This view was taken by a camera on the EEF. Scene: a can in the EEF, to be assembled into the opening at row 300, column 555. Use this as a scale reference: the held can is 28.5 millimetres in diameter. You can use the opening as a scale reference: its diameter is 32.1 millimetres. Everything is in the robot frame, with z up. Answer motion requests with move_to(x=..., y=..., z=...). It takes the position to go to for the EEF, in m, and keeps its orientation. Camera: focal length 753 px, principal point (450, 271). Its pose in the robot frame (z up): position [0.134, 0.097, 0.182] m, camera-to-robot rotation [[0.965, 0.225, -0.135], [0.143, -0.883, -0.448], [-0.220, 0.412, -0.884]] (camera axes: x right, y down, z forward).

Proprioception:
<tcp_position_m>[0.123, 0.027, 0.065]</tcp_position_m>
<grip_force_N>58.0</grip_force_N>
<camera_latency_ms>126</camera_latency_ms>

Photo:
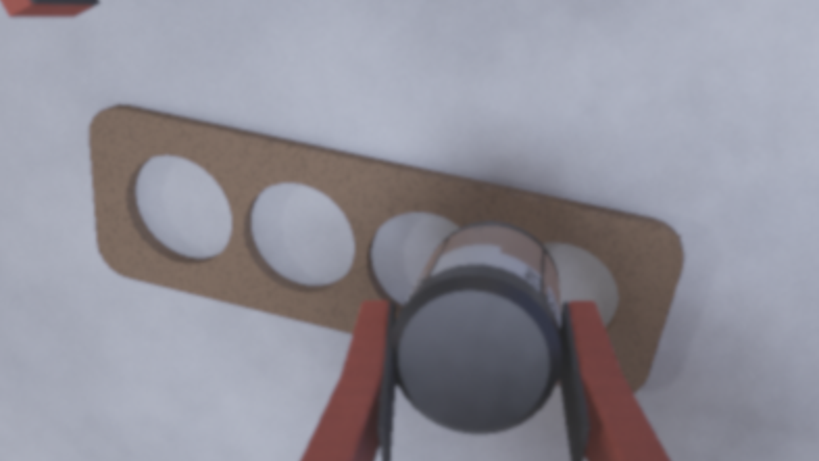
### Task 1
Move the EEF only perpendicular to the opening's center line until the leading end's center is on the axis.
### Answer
move_to(x=0.137, y=0.009, z=0.065)

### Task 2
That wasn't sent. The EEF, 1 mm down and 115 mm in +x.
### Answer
move_to(x=0.238, y=0.027, z=0.064)

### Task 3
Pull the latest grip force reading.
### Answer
58.0 N
